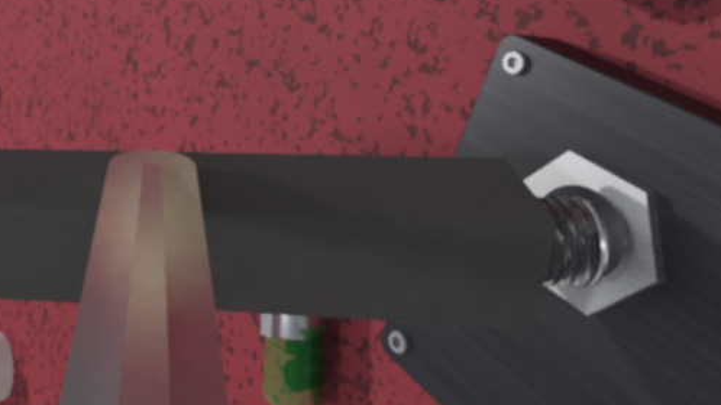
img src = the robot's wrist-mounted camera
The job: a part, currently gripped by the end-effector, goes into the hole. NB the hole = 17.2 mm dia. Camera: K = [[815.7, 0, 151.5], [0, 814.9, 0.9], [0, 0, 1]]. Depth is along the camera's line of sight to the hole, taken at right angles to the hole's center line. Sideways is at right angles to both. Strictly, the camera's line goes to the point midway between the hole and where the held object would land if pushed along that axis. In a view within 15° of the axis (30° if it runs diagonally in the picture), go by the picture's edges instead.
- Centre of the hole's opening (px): [578, 231]
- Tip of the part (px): [584, 241]
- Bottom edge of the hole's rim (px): [592, 279]
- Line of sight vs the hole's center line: 29 degrees
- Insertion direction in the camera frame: [0.82, 0.09, 0.56]
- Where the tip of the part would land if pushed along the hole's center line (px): [601, 239]
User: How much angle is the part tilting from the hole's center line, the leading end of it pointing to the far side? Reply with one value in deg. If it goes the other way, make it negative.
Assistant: -31
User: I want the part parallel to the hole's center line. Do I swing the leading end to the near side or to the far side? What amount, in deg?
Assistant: Far side, 31 degrees
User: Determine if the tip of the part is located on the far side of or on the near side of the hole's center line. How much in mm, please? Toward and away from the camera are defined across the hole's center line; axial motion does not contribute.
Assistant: Near side, 4 mm
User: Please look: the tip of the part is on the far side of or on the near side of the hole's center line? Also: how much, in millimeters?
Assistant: Near side, 4 mm
